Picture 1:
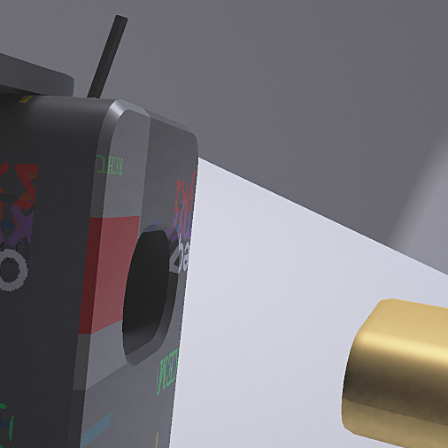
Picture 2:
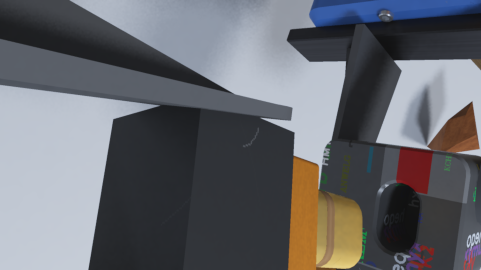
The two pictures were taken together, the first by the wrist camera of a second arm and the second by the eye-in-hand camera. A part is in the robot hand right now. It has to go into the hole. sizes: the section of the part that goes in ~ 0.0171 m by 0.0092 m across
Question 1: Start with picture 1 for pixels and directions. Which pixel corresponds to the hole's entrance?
(154, 290)
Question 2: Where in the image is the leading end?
(365, 361)
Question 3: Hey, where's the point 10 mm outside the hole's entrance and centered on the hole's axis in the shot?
(262, 307)
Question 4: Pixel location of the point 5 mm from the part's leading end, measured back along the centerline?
(427, 374)
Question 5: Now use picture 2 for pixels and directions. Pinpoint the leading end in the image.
(345, 232)
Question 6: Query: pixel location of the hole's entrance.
(396, 217)
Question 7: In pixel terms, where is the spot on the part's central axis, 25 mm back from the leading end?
(284, 221)
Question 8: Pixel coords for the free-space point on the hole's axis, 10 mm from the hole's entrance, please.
(378, 220)
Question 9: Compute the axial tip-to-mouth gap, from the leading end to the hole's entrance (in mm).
18.8
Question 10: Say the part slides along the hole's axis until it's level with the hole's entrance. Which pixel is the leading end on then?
(381, 225)
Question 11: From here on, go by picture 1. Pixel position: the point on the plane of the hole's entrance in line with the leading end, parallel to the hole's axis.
(157, 325)
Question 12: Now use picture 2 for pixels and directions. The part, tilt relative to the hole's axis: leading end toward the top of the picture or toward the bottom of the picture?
Down
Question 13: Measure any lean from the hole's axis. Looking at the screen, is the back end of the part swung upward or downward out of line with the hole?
upward
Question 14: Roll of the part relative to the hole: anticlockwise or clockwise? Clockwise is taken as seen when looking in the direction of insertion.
Anticlockwise
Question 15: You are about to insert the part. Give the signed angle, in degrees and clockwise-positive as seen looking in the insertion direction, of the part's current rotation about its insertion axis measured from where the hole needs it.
-14°
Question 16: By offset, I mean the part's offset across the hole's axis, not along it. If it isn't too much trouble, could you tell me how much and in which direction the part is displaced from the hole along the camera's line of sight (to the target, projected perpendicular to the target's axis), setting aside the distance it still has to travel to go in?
4.7 mm away from the camera
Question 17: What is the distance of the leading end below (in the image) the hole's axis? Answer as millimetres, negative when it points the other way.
1.4
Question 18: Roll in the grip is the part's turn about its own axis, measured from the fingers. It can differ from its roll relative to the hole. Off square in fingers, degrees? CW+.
-14°
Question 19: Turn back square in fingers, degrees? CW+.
+14°
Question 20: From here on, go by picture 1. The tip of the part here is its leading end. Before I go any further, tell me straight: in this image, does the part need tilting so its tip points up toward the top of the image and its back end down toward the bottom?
No
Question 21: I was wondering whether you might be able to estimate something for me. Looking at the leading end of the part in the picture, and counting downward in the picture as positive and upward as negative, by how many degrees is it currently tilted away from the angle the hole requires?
-3°
